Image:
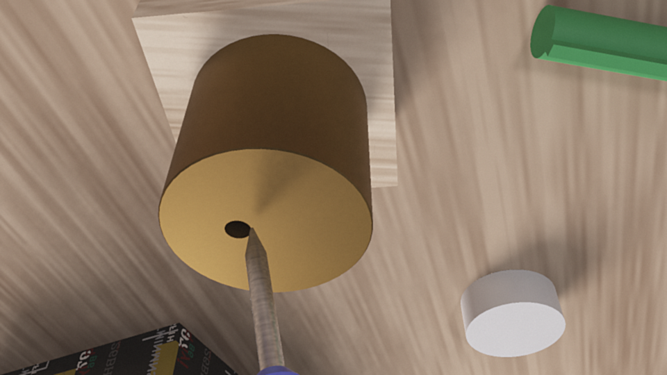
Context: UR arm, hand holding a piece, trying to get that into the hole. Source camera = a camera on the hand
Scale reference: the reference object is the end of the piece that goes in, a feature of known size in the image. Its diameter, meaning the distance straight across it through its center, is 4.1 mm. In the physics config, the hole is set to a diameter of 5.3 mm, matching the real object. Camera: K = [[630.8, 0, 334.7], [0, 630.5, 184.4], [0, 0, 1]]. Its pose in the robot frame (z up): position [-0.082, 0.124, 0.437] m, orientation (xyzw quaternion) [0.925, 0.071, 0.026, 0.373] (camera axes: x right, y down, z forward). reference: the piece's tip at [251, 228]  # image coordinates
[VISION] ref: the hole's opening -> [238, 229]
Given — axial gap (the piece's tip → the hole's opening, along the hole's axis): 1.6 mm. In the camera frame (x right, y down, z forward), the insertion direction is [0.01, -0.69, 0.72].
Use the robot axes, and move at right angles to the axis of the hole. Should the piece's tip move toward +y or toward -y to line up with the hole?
-y
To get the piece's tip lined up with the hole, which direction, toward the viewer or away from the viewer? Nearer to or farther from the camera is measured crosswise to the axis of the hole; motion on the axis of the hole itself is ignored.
away
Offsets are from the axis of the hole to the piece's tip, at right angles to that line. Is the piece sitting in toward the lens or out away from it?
in
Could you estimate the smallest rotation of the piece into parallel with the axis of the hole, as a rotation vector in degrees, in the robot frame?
[-5, -13, 0]
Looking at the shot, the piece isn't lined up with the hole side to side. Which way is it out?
Right
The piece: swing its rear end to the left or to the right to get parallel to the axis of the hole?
left
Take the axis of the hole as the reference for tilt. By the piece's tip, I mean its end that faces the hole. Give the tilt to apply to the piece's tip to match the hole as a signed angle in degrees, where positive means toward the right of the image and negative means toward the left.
+13°
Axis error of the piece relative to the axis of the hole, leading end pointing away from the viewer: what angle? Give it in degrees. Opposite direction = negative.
-5
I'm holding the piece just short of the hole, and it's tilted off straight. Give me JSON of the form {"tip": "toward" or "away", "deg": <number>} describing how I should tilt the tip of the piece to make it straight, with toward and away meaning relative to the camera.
{"tip": "away", "deg": 5}
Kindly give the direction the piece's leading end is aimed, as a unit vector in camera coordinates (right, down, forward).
[-0.20, -0.76, 0.62]
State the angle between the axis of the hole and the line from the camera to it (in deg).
49
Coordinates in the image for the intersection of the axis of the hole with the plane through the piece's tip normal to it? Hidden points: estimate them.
[237, 235]
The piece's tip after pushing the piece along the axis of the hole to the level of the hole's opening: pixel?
[252, 222]
